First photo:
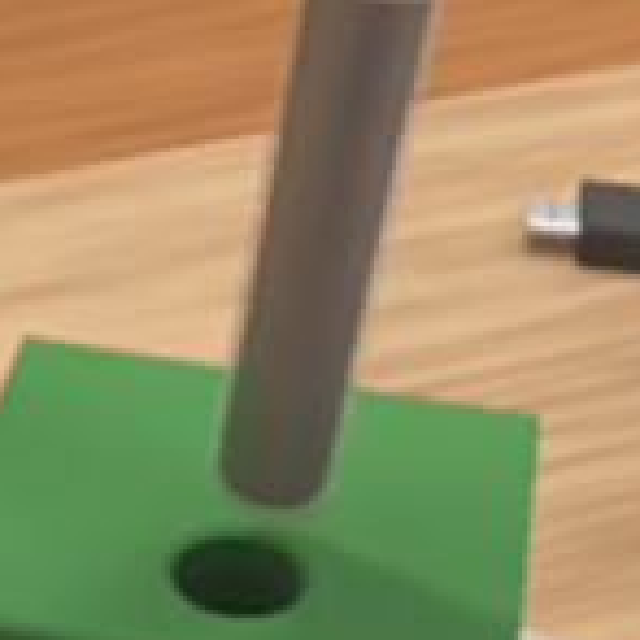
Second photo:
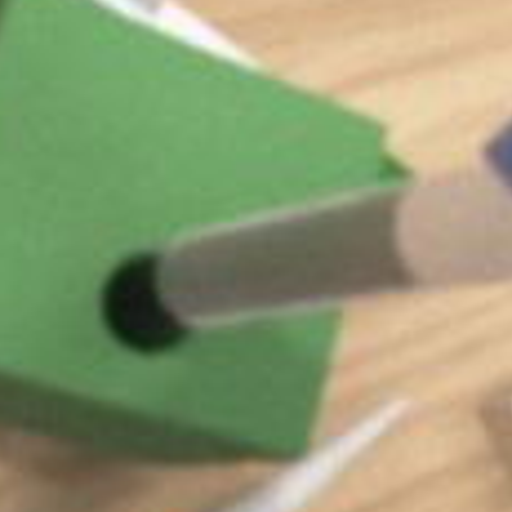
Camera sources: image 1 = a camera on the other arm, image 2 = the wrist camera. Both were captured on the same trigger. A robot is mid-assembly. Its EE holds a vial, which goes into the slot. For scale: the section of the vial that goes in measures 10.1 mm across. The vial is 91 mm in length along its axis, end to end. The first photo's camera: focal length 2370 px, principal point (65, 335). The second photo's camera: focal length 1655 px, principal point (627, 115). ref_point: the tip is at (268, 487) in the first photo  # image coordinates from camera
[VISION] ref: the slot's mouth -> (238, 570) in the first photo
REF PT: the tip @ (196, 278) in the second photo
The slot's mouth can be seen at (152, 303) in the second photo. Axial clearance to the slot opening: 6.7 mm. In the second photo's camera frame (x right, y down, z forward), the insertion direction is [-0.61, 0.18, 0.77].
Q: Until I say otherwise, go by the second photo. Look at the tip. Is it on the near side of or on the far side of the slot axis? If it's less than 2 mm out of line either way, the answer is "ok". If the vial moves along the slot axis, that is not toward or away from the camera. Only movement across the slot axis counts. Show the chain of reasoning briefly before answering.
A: The second photo: tip at (196, 278), slot at (152, 303)
The first photo: tip at (268, 487), slot at (238, 570)
Let g be the gap along the axis, d the offset away from the second photo's camera, and s the offset downward in the second photo
s ≈ -1.4 mm
In the second photo it looks 4.9 mm out along the axis: 0.38 g + 0.92 d + 0.01 s = 4.9
In the first photo it looks 6.7 mm out along the axis: 0.79 g + 0.27 d - 0.55 s = 6.7
Solving: g = 6.6 mm, d = 2.6 mm
=> far side

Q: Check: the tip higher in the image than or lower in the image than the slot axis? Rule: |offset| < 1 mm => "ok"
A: higher

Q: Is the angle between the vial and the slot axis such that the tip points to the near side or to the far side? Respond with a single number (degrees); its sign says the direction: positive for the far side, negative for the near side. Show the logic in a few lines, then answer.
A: Tip at (196, 278)
50 mm back along its center line: (481, 224)
If it were straight, that would be at (445, 213)
The difference has a component of 33.7 px to the far side
At about 10.11 px/mm, that's 33.7 / 10.11 = 3.3 mm
Its back end leans asin(3.3 / 50) = 4° that way, so its tip points to the near side
=> -4

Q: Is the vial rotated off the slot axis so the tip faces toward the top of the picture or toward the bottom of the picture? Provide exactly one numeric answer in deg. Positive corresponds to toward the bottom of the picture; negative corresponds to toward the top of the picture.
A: -2

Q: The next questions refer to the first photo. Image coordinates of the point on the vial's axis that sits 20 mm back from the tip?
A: (312, 273)

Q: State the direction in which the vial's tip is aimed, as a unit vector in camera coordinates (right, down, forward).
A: [-0.12, 0.83, 0.54]

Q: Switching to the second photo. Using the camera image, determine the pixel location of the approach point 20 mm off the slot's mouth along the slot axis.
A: (231, 284)

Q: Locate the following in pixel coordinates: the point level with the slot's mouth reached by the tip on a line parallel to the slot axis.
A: (171, 285)

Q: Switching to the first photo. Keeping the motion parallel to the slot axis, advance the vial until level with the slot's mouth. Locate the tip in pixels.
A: (261, 554)

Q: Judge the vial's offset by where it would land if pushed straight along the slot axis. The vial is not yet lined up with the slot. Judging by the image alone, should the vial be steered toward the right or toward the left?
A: Toward the left

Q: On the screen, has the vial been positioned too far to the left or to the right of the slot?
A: It has been positioned too far to the right.
